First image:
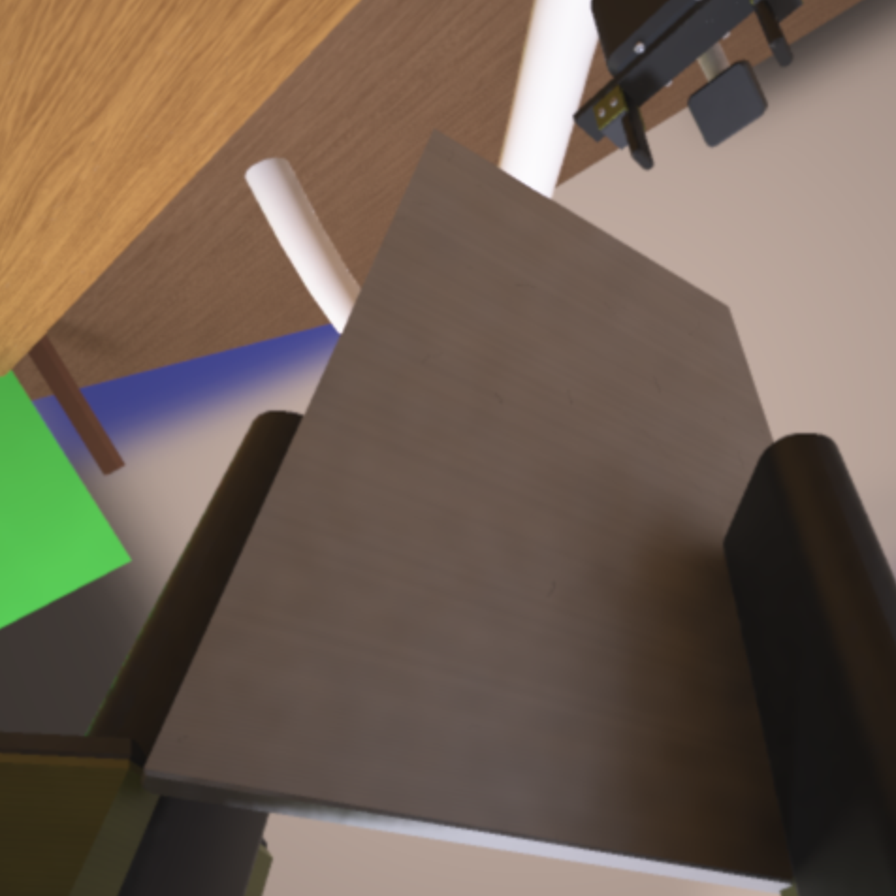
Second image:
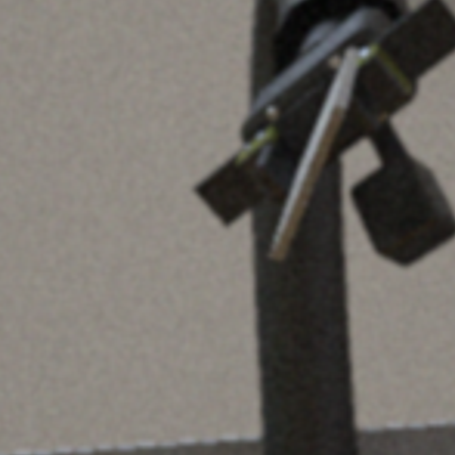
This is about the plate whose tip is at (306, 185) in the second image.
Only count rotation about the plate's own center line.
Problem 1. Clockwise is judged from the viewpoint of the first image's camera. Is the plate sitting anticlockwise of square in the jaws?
No
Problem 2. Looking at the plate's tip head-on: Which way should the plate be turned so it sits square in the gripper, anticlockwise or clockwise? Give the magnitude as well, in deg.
Clockwise, 28.8°
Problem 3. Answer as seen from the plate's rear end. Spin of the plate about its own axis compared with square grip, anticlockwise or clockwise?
Clockwise
